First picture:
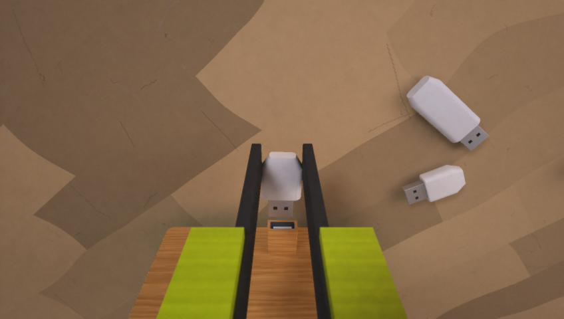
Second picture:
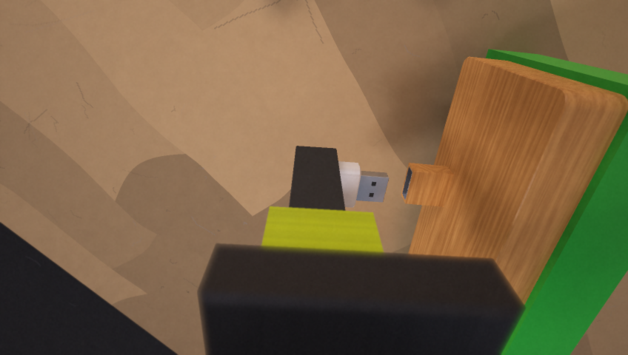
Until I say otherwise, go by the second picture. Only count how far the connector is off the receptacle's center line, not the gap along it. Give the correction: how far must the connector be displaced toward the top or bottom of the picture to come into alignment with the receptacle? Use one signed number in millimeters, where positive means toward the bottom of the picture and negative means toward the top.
-3 mm

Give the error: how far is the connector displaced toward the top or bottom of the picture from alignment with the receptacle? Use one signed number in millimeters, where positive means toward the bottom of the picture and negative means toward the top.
+3 mm

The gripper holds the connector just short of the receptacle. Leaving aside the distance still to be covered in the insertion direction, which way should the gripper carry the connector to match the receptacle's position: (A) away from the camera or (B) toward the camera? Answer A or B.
A

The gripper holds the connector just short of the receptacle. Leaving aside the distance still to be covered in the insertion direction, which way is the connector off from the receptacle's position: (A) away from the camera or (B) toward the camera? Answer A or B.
B
